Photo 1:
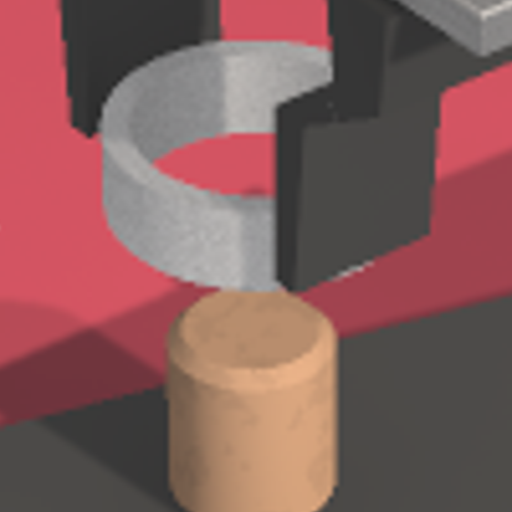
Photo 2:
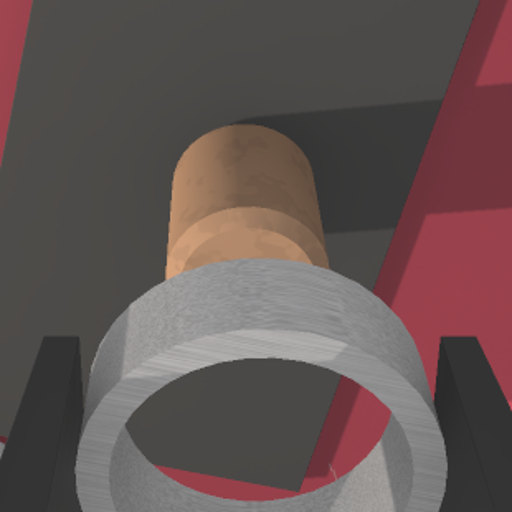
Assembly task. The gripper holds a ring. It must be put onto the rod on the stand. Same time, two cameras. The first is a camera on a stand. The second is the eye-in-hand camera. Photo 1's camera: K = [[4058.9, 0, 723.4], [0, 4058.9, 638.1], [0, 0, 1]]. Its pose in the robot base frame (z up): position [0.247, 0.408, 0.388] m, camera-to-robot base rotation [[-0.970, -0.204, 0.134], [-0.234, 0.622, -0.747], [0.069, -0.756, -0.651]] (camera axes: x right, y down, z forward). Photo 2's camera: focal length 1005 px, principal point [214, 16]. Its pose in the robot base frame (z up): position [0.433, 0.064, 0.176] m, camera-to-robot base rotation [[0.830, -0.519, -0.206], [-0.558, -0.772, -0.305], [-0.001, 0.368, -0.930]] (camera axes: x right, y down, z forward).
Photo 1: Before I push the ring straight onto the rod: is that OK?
Yes. It's lined up and straight, so slide it straight on.

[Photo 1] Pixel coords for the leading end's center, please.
[257, 202]

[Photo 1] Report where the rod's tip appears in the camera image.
[251, 327]

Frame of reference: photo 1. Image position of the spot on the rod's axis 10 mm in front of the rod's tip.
[250, 266]

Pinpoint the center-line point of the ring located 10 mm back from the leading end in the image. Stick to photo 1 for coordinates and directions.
[257, 138]

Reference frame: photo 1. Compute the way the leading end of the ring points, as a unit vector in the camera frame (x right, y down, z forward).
[-0.07, 0.76, 0.65]

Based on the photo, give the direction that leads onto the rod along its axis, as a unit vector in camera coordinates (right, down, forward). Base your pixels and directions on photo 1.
[-0.07, 0.76, 0.65]

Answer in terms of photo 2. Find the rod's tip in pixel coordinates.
[248, 286]

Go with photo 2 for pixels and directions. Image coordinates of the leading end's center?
[256, 397]

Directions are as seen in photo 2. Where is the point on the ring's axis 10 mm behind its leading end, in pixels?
[260, 463]

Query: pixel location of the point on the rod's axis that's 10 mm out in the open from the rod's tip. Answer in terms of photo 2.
[250, 334]

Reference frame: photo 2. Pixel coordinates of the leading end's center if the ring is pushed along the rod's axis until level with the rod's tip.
[251, 295]

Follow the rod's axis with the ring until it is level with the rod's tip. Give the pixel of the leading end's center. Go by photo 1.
[258, 322]
